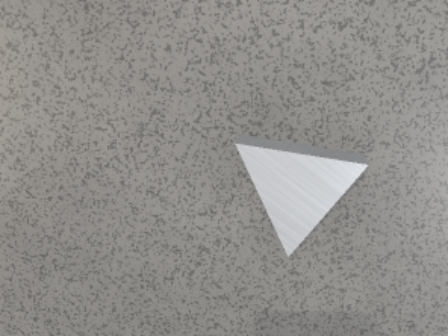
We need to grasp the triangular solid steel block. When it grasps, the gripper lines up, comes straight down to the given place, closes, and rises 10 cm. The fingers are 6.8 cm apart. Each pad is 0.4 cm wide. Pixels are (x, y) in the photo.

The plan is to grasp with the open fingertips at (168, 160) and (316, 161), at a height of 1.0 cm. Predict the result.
A finger hits the triangular solid steel block on the way in.
